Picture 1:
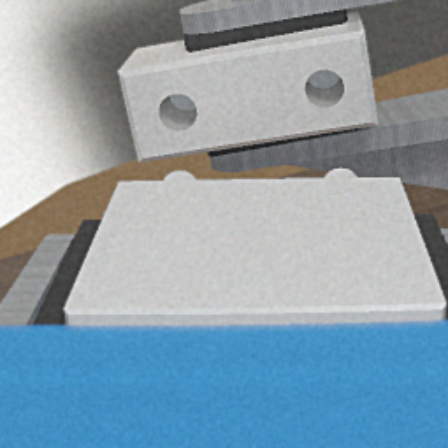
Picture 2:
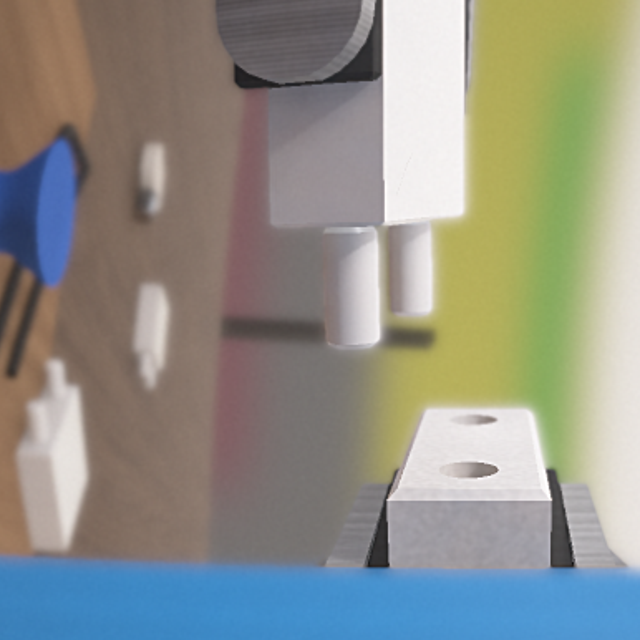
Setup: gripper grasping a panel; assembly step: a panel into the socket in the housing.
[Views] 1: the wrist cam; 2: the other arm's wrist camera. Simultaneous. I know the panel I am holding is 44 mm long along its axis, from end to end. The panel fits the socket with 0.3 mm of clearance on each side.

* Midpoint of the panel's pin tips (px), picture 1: (260, 185)
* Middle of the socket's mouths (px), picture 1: (250, 100)
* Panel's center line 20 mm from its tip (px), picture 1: (258, 248)
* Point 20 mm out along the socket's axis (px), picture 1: (241, 144)
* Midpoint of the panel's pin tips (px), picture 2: (385, 329)
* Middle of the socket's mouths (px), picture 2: (471, 441)
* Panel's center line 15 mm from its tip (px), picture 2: (382, 177)
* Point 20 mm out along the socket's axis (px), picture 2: (470, 243)
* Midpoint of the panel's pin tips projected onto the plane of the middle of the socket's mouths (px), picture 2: (387, 442)
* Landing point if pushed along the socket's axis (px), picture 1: (264, 156)
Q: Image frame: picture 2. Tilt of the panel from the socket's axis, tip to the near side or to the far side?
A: Far side
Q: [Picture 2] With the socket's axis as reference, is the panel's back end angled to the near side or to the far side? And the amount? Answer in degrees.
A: 2 deg to the near side
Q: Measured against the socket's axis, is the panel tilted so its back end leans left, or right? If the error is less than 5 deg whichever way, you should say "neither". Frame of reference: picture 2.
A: neither
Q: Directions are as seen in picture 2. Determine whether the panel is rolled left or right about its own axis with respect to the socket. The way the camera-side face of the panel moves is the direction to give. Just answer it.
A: Left
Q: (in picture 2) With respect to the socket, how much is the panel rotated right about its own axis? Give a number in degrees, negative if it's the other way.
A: -9
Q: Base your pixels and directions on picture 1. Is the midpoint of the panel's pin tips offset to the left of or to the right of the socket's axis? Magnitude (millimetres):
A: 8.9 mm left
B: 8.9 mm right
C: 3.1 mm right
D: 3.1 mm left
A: C
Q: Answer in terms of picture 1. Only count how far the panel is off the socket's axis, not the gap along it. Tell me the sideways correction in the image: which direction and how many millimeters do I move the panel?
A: Left, 3.1 mm
